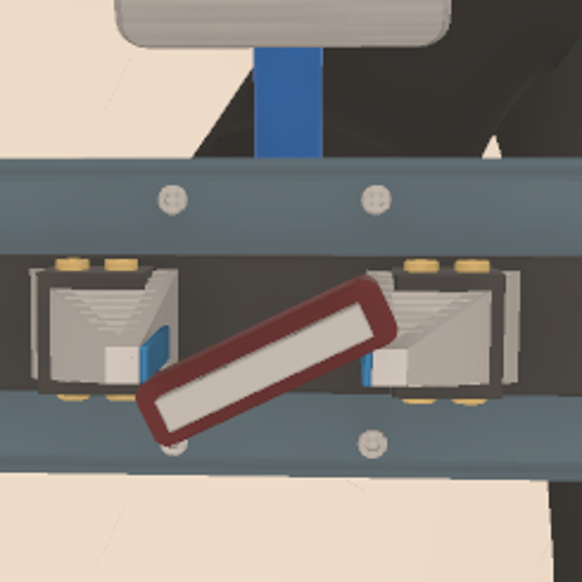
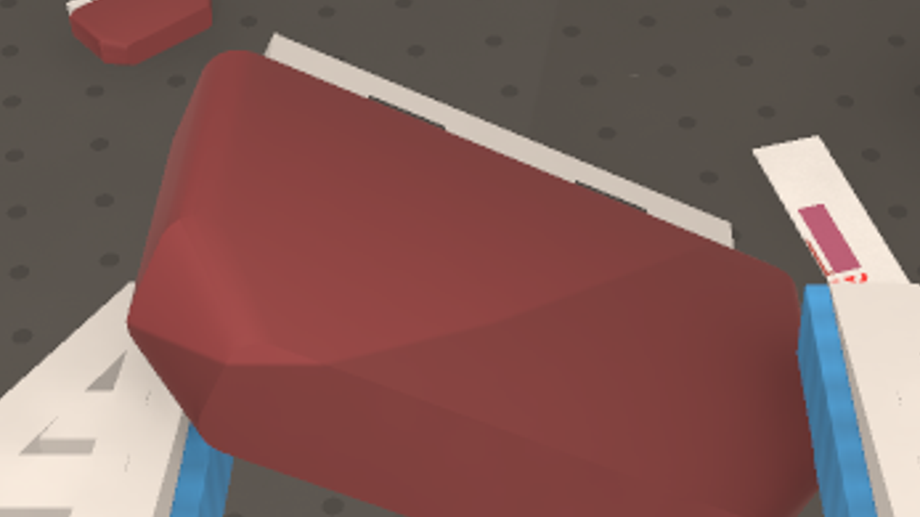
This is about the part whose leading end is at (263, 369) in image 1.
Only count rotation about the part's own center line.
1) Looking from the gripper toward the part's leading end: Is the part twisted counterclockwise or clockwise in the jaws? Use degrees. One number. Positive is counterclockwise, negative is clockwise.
-25.9
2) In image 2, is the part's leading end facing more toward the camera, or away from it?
Away
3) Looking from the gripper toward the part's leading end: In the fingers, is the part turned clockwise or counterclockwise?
Clockwise
